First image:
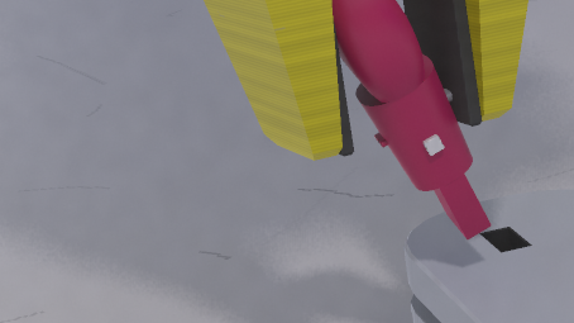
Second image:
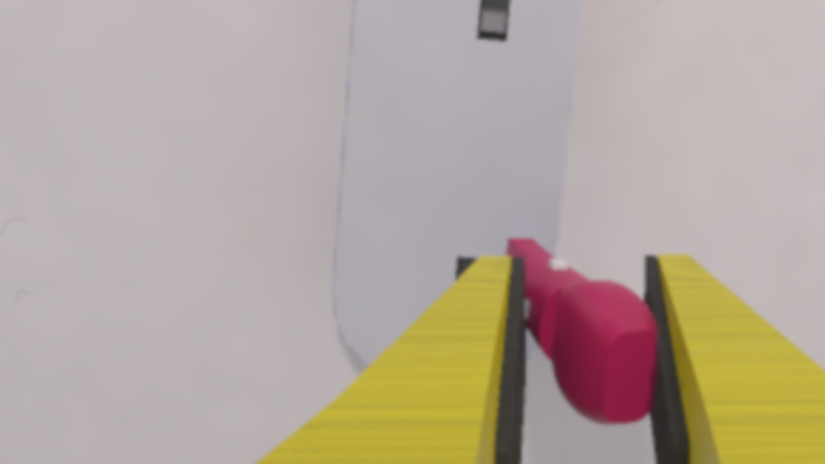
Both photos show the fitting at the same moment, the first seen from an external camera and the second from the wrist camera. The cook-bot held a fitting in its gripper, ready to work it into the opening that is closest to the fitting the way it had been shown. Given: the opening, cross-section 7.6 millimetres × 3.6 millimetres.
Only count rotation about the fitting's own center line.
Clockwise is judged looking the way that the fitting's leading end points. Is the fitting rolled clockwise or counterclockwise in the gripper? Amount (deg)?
clockwise, 8.1 degrees

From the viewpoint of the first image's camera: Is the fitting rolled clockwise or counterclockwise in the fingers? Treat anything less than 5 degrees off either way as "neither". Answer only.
clockwise
